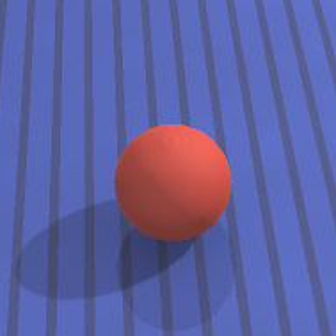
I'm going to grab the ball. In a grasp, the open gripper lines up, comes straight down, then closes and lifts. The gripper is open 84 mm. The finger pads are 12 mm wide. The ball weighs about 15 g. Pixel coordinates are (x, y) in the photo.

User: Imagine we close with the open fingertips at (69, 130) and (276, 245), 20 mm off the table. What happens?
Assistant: It's held firmly, and lifts cleanly.
